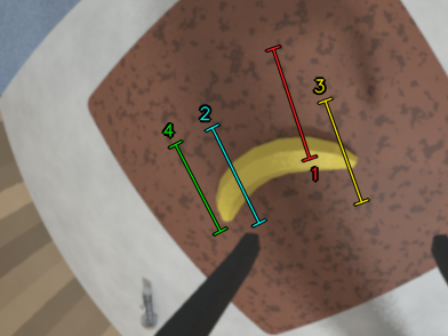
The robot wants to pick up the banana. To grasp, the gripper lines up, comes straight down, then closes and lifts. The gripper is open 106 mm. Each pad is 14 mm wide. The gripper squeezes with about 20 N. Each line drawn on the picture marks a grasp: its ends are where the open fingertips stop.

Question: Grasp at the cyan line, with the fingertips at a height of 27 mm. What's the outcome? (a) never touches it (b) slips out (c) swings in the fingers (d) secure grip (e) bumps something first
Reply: b
